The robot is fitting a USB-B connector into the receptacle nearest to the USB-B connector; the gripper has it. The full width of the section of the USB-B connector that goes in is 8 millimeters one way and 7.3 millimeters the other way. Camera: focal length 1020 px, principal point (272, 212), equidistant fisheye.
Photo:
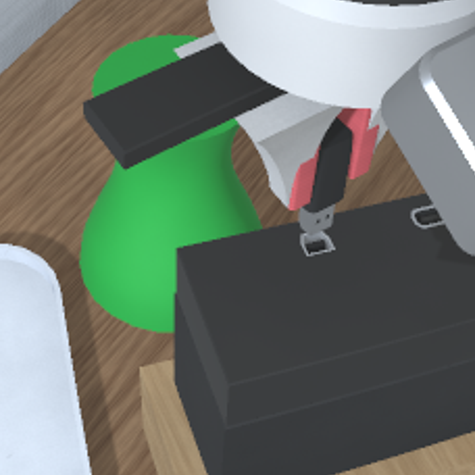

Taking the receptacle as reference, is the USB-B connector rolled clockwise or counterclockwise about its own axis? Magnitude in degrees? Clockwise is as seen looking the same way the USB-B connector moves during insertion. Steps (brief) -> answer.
Across its bottom, its midline runs from (302, 229) to (323, 219)
Matched to the receptacle, that would run from (300, 227) to (325, 221)
So it's rolled about 16° counterclockwise
Answer: 16° counterclockwise
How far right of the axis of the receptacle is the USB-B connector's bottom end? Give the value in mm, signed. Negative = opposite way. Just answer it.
-1.8
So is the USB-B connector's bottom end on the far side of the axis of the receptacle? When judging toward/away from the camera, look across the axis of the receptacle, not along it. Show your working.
Bottom at (313, 224), receptacle at (316, 242)
Gap along the axis ≈ 15.3 mm
Pushed straight in, it lands at (308, 257)
Its miss has a component of 15.8 px towards the camera
Scale that way ≈ 2.45 px/mm
Offset = 15.8 / 2.45 = 6.4 mm
Answer: No
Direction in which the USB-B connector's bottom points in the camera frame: [-0.07, 0.68, 0.73]
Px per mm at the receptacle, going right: 3.2
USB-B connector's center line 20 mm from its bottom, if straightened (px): (320, 177)
